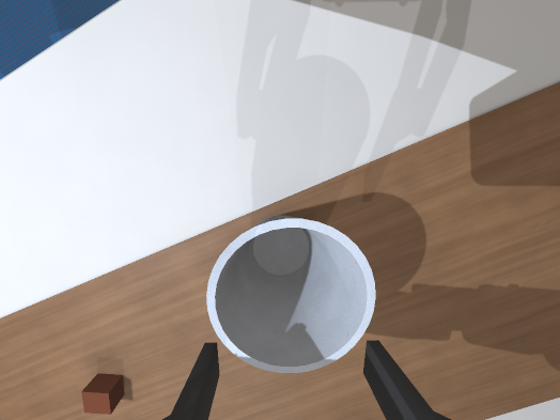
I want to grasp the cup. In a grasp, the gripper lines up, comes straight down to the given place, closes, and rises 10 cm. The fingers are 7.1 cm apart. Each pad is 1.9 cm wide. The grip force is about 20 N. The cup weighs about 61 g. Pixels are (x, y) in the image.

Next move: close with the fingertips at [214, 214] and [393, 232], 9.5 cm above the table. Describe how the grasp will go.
It slips out as the fingers close.
